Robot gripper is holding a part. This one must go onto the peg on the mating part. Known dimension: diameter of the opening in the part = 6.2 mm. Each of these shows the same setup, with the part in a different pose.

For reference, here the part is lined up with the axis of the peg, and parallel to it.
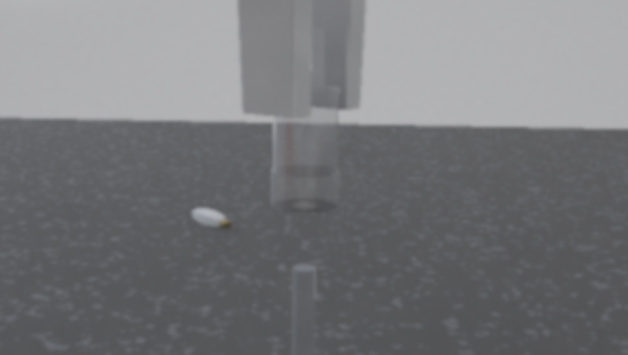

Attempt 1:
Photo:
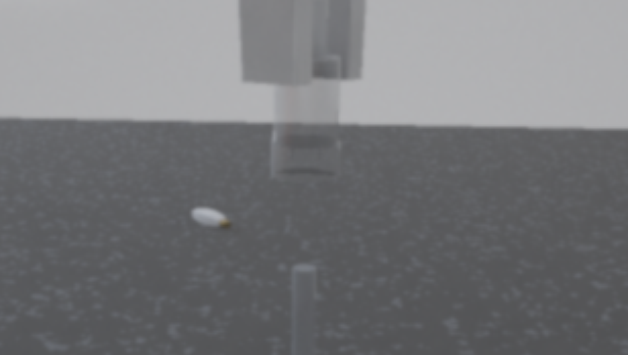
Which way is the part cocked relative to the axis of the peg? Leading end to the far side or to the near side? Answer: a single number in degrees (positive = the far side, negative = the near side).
4
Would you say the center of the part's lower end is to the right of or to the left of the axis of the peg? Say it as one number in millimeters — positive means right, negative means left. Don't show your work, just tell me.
-0.1
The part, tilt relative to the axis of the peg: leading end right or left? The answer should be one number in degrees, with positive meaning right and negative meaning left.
-1

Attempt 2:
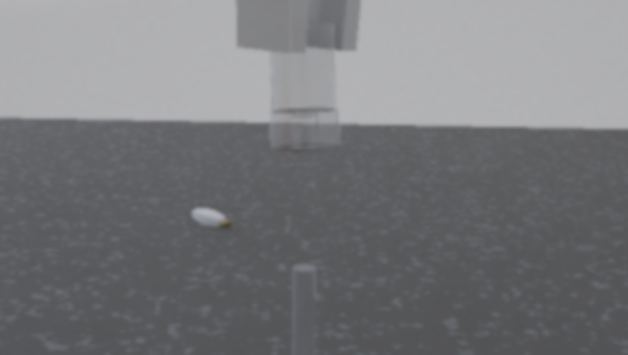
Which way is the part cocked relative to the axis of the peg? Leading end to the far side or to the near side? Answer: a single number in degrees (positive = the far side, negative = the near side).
-2
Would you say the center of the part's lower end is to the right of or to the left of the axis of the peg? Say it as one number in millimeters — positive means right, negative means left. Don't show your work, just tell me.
-0.1
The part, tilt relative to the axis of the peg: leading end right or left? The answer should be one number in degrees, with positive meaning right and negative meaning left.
3

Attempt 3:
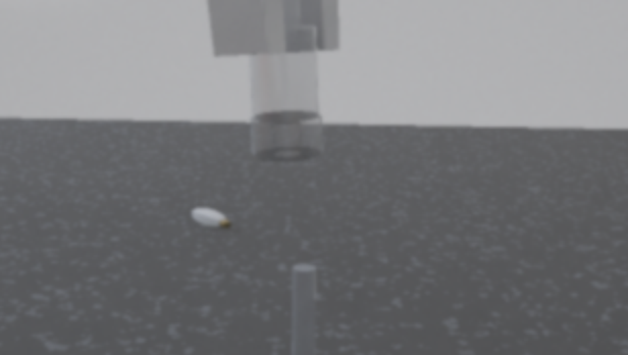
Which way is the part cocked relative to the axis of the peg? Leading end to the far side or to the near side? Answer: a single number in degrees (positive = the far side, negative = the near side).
3
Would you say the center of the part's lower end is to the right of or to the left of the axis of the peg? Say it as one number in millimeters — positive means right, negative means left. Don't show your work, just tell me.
-4.1
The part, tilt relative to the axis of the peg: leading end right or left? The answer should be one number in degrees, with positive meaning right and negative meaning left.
3

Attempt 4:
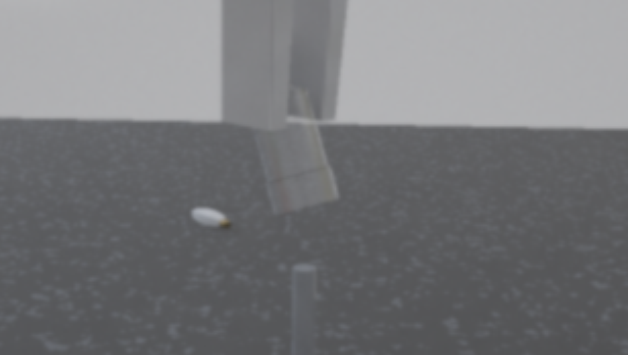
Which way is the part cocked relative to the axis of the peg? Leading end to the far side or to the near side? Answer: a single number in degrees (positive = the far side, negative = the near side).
-14
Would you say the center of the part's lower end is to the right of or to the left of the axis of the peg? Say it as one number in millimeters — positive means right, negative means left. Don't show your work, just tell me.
0.6
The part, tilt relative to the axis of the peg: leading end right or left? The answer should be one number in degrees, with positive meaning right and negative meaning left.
16

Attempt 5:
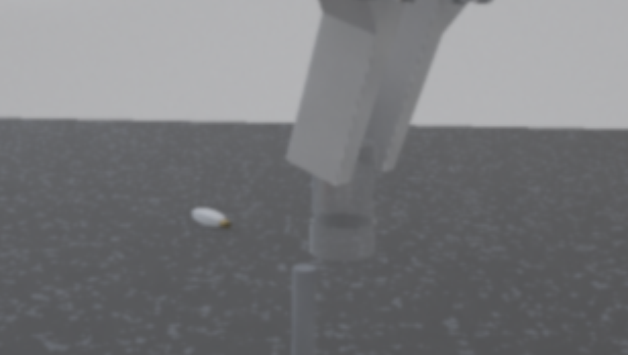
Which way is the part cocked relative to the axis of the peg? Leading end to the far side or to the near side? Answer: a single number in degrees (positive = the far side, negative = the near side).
0
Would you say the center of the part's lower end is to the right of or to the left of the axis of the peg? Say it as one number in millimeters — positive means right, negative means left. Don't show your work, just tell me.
9.3
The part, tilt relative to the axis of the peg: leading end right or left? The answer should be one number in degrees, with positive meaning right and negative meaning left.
0

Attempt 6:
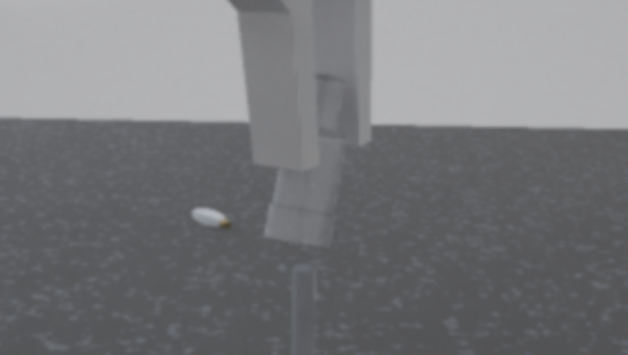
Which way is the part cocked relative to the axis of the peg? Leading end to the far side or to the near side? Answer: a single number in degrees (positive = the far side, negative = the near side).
-16
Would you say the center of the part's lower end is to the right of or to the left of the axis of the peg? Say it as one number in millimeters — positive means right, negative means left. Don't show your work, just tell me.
-1.9
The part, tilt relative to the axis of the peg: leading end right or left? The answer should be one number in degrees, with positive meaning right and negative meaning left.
-10
